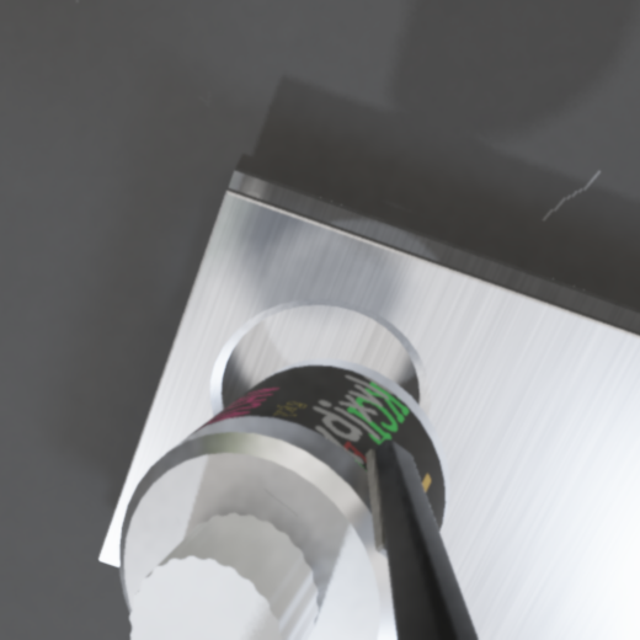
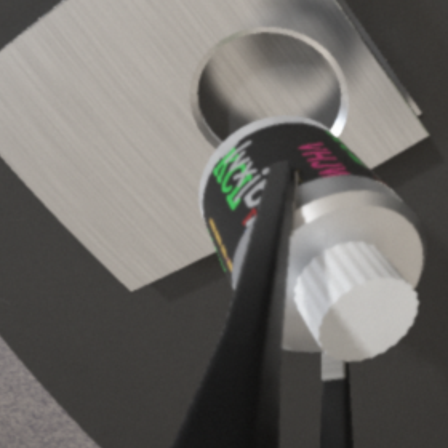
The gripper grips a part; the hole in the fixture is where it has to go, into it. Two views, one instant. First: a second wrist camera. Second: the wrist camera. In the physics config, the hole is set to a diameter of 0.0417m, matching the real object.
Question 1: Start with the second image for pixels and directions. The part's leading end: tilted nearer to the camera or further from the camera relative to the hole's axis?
Further
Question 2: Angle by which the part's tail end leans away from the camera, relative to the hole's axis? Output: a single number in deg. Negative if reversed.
-8
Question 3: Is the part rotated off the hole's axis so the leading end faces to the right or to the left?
Left
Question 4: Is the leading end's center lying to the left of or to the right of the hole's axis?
Right
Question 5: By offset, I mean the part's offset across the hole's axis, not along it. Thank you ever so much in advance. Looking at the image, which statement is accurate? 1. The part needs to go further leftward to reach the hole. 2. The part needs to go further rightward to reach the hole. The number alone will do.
1
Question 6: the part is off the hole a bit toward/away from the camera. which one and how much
away, 6.2 mm
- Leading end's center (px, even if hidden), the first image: (337, 467)
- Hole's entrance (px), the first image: (319, 399)
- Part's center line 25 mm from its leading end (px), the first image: (289, 530)
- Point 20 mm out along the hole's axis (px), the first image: (317, 456)
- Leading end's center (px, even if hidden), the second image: (274, 185)
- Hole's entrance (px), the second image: (268, 102)
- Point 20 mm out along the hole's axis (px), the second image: (264, 137)
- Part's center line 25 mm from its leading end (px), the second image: (310, 237)
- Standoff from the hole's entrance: 0.0323 m
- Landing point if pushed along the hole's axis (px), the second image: (279, 122)
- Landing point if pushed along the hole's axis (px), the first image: (336, 372)
